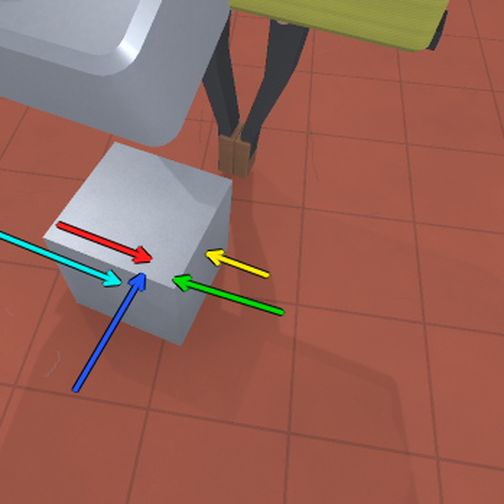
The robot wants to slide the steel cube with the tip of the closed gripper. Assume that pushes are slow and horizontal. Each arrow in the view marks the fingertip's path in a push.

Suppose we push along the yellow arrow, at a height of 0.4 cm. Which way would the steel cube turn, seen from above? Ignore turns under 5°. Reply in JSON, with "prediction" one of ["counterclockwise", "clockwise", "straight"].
{"prediction": "counterclockwise"}
